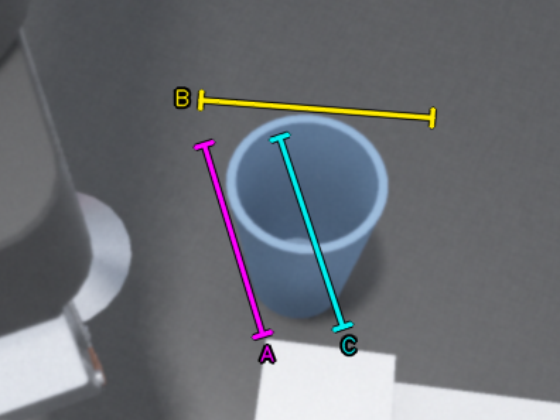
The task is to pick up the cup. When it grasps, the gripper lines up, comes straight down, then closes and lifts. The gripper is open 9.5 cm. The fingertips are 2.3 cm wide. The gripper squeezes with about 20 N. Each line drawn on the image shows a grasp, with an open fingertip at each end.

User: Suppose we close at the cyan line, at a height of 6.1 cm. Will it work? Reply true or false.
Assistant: true
